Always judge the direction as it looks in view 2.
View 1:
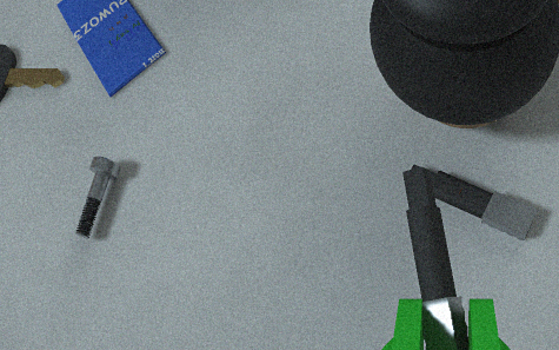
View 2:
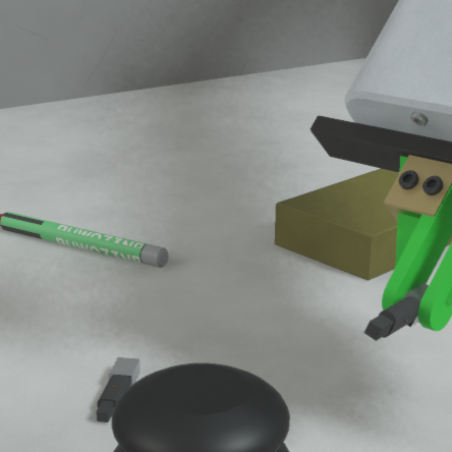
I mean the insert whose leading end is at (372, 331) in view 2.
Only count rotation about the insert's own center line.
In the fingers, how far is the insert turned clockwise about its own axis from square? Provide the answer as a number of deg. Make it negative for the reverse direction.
19
